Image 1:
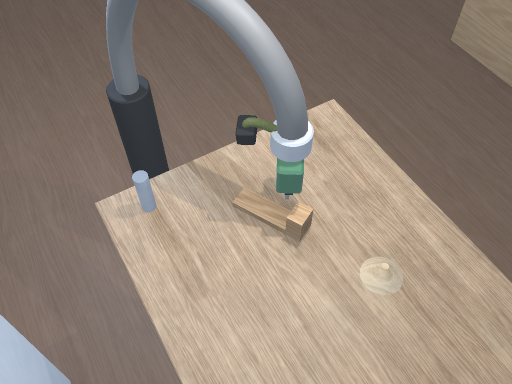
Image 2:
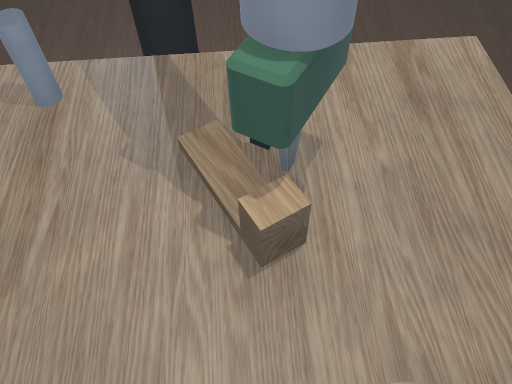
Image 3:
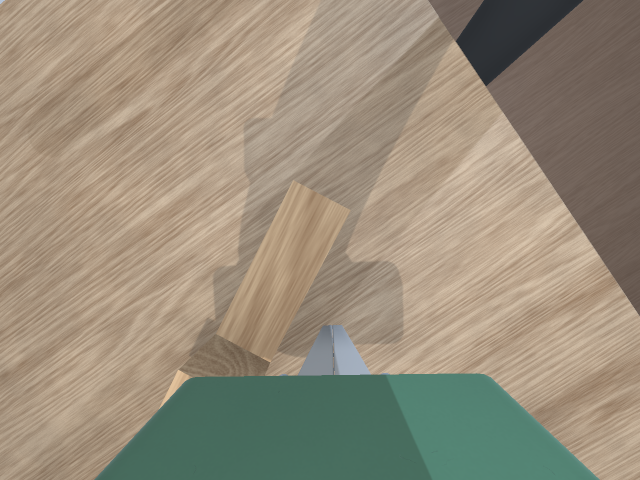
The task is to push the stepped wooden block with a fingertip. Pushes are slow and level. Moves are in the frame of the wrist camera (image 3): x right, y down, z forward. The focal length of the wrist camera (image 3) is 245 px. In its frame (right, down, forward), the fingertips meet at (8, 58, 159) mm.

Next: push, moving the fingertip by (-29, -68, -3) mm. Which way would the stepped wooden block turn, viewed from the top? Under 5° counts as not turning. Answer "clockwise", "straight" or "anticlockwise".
anticlockwise

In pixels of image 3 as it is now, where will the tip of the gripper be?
(287, 225)

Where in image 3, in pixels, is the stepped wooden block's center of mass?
(254, 324)
